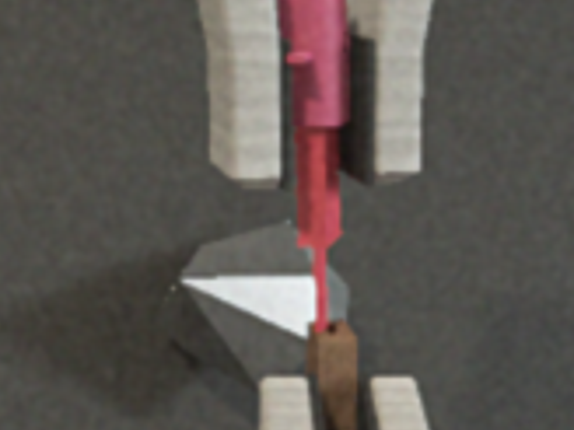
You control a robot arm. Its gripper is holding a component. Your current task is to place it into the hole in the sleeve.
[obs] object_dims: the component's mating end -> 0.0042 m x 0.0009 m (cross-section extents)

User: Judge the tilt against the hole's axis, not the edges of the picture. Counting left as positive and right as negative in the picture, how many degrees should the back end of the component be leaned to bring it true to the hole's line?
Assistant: -2°
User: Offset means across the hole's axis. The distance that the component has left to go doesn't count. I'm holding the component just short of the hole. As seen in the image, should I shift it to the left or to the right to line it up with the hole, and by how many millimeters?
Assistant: To the right, 1 mm
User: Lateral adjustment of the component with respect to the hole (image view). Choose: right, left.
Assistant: Right
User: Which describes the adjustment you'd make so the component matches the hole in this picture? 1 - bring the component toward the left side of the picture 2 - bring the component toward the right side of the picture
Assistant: 2
